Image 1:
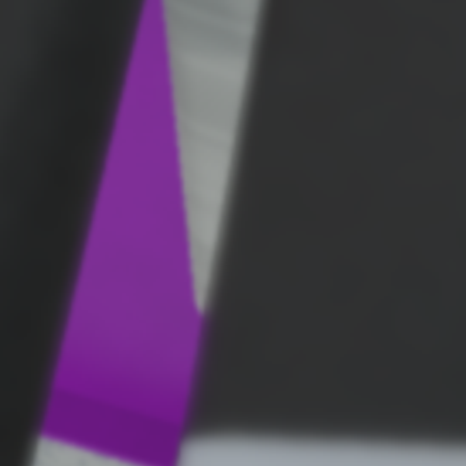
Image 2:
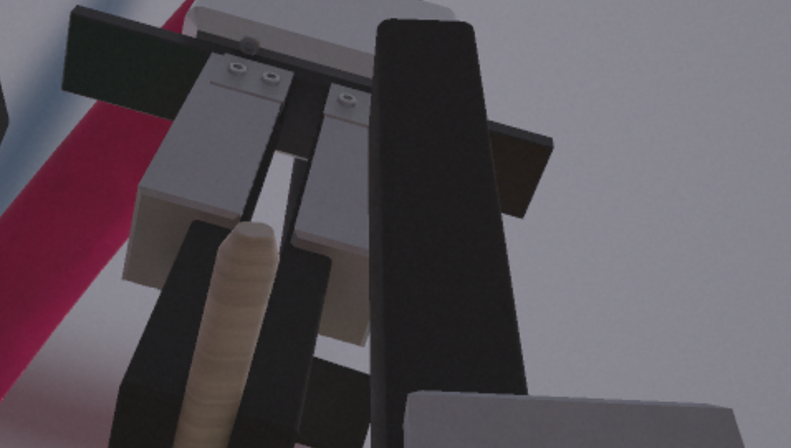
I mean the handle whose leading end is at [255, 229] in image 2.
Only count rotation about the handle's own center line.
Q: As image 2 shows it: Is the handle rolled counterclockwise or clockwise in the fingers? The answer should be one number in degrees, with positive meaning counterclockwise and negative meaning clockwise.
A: 22
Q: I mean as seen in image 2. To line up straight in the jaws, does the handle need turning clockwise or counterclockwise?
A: Clockwise
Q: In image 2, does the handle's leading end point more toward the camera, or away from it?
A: Toward
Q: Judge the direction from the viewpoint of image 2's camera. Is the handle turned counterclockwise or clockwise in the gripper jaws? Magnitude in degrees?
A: Counterclockwise, 22°
